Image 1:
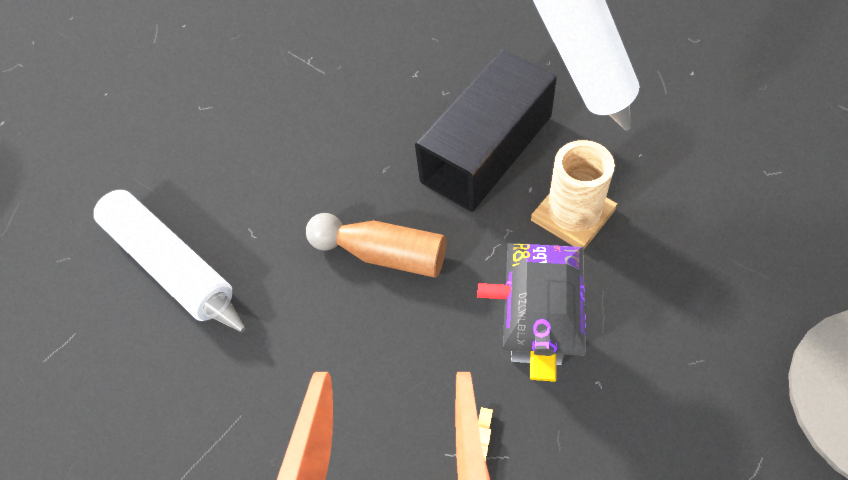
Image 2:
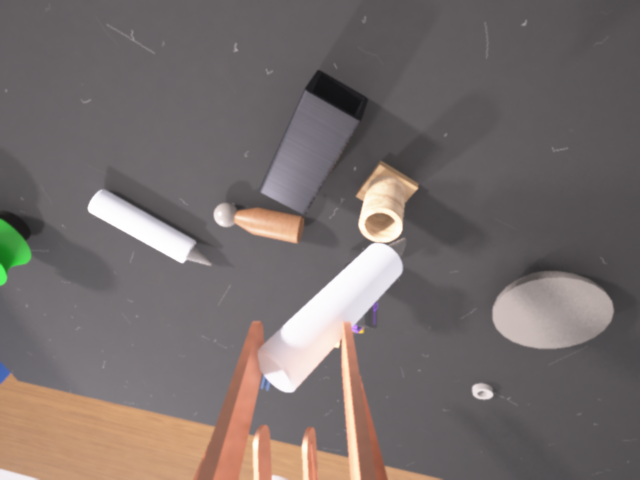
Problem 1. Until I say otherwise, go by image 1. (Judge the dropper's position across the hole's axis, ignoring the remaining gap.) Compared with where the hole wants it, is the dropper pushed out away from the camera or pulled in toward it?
Pushed out
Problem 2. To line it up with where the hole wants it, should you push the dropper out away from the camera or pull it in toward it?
Pull in
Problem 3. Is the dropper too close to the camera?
No.
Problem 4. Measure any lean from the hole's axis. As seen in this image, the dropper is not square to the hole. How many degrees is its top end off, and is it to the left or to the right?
26 degrees, to the left
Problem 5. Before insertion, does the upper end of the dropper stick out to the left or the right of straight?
left
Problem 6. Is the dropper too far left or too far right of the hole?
right
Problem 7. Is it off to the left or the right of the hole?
right
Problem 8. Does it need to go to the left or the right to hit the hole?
left
